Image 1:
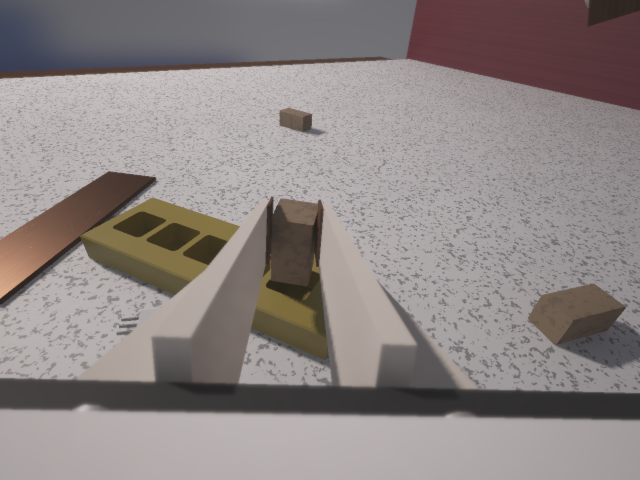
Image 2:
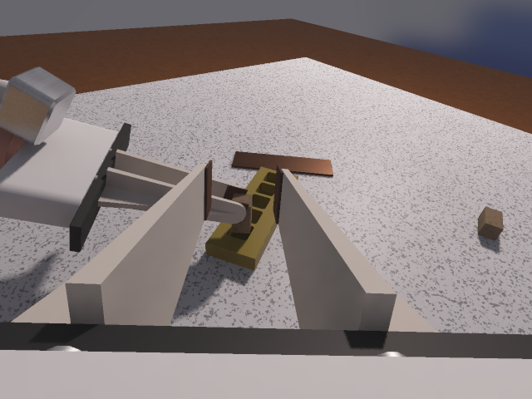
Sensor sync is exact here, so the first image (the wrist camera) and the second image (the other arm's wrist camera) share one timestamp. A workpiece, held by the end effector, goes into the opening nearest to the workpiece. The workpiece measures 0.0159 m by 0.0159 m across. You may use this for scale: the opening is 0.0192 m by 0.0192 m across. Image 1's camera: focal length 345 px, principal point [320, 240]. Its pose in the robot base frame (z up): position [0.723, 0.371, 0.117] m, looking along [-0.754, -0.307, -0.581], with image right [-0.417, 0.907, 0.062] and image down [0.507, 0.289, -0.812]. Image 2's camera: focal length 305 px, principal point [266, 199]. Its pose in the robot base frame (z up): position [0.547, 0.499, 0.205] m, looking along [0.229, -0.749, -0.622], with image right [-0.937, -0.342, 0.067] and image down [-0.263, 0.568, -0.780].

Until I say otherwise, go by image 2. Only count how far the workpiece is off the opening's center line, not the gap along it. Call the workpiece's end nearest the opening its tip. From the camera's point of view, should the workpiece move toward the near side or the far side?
Toward the near side.

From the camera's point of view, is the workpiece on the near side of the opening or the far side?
The far side.

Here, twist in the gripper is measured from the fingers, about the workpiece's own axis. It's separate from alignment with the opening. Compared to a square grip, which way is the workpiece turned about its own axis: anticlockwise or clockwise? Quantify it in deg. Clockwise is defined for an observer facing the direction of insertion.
9.6 degrees clockwise

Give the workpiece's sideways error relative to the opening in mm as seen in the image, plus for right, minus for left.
+1 mm

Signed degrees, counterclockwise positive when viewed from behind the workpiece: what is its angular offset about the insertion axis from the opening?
+16.8

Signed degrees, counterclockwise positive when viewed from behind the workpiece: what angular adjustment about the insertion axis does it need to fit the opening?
-16.8

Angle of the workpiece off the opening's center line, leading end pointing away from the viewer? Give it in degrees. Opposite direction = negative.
1.6

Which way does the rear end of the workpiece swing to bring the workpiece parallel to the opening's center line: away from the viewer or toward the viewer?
Away
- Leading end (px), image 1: [292, 271]
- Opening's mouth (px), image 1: [294, 280]
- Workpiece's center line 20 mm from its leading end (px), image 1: [294, 233]
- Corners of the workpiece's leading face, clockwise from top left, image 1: [279, 256], [313, 262], [307, 286], [270, 280]
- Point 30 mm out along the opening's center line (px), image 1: [295, 222]
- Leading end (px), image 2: [241, 226]
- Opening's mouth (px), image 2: [240, 230]
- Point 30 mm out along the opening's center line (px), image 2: [241, 204]
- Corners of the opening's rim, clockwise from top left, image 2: [235, 220], [254, 226], [246, 241], [226, 234]
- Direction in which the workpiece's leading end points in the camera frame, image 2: [-0.05, 0.76, 0.64]
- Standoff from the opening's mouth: 4 mm
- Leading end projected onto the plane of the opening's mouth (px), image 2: [241, 230]
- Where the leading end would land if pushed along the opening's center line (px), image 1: [292, 278]

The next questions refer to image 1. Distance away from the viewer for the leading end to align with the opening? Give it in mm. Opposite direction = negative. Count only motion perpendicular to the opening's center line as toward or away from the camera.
-1

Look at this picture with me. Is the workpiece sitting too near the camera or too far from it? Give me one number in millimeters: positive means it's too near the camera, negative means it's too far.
-1 mm
